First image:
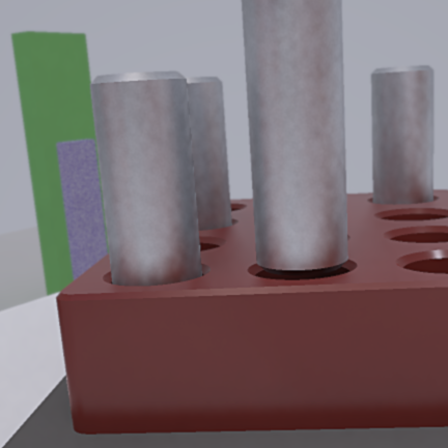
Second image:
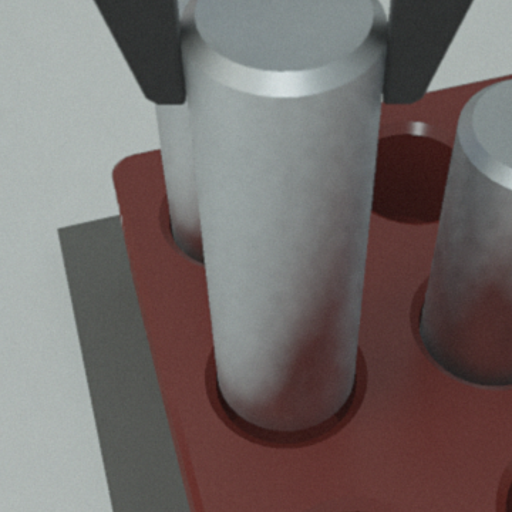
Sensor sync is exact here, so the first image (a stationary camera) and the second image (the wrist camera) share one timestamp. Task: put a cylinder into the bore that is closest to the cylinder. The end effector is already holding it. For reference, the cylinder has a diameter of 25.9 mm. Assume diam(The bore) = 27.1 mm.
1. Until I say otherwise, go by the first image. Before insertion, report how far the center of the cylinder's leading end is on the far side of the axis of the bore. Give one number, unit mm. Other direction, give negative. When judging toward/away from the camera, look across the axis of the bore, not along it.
0.0
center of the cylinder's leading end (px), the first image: x=302, y=266
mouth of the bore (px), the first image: x=302, y=267
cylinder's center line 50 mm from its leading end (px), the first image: x=294, y=82
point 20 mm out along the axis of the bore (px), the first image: x=298, y=196
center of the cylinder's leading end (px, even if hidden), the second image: x=286, y=374
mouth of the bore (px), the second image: x=286, y=374
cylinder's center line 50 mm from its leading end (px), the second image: x=285, y=205
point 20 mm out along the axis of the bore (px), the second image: x=286, y=315
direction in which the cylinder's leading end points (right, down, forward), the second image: [-0.01, 0.63, 0.78]
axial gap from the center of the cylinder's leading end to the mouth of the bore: 0.2 mm
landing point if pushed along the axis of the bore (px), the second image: x=286, y=374
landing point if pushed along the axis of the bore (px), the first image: x=302, y=267
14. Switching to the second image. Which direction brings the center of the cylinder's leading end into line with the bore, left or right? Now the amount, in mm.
0.0 mm
